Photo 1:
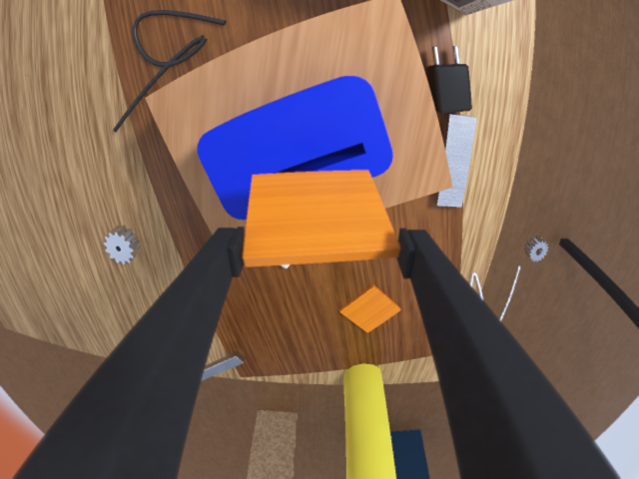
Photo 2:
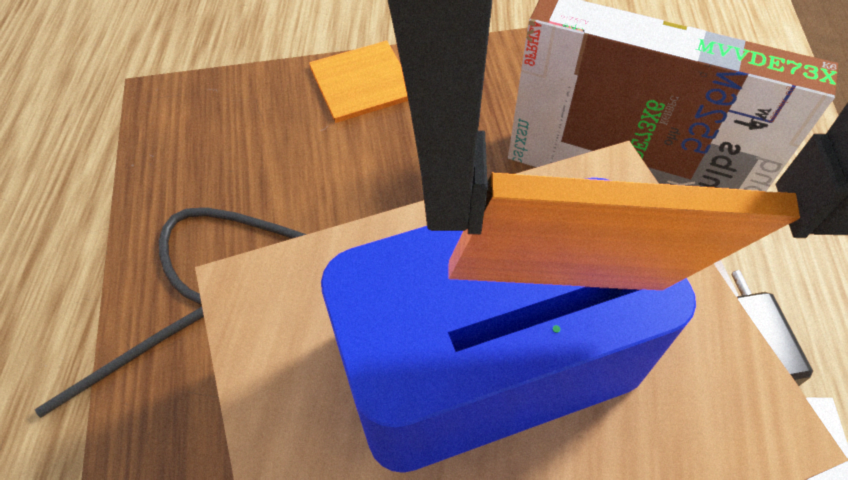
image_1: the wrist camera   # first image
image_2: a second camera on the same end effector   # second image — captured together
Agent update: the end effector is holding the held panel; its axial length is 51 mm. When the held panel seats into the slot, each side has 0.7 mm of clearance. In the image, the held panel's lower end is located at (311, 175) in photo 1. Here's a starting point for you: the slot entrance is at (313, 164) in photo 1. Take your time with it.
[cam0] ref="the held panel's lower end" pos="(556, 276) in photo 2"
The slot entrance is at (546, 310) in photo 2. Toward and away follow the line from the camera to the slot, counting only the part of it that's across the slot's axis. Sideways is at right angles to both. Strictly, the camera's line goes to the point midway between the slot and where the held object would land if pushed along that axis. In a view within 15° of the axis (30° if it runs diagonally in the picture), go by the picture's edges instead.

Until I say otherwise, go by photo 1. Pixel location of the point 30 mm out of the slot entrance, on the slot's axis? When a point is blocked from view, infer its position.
(310, 184)
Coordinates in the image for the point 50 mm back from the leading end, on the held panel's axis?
(323, 256)
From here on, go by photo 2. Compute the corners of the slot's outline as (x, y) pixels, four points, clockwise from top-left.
(447, 332), (631, 271), (642, 289), (455, 352)
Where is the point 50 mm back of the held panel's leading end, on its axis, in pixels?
(645, 197)
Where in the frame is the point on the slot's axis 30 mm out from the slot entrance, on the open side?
(566, 250)
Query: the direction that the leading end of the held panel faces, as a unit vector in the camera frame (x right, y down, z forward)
[-0.10, 0.31, 0.94]
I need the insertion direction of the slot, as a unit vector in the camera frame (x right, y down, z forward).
[0.01, 0.54, 0.84]
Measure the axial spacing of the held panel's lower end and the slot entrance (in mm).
18 mm
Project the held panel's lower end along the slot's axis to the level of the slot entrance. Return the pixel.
(545, 310)
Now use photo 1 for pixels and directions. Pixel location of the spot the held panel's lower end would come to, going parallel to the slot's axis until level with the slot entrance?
(312, 164)
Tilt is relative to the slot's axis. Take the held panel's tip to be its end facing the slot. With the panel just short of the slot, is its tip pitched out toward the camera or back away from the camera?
Out toward the camera
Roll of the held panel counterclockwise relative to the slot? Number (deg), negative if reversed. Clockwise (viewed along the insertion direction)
-20
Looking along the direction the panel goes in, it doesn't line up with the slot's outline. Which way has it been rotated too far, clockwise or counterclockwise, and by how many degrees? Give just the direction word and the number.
clockwise 20
